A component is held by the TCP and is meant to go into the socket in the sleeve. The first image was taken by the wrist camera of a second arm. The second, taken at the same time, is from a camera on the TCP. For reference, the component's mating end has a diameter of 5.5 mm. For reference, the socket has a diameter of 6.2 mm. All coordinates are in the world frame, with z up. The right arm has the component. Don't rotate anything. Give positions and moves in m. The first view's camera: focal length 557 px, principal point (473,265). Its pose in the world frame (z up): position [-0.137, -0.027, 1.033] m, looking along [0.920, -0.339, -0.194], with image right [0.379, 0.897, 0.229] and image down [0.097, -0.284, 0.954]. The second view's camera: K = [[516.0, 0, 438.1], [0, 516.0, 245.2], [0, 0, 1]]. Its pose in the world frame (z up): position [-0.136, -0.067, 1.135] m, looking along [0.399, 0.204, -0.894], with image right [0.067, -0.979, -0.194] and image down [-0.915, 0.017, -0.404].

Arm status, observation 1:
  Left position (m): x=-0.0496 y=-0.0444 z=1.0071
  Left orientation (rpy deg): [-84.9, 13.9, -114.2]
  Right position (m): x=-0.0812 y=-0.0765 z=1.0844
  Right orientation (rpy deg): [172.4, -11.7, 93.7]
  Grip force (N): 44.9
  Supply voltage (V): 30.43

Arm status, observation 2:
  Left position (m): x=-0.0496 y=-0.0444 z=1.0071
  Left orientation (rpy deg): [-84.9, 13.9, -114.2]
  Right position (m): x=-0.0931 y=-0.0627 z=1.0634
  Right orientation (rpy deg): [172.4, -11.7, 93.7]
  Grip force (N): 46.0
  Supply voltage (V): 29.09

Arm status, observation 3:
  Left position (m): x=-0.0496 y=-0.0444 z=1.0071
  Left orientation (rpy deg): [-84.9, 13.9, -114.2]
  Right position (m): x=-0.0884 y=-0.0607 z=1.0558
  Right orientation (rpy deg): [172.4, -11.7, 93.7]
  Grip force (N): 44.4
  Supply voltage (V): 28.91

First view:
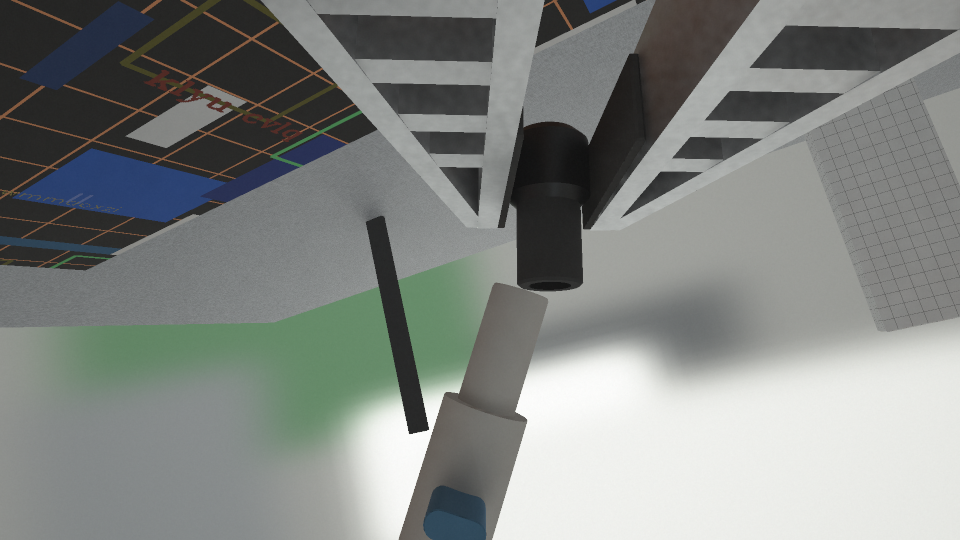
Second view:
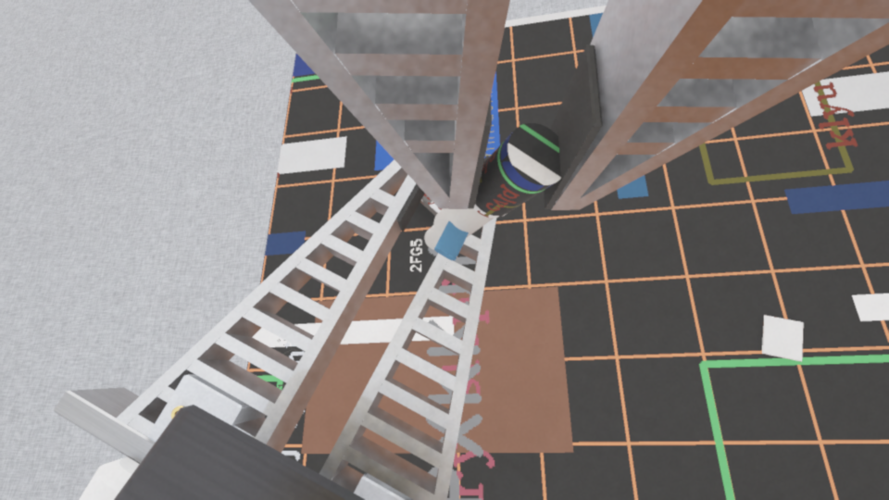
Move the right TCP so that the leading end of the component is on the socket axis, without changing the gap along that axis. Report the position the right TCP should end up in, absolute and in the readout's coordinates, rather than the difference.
x=-0.0594 y=-0.0661 z=1.0582
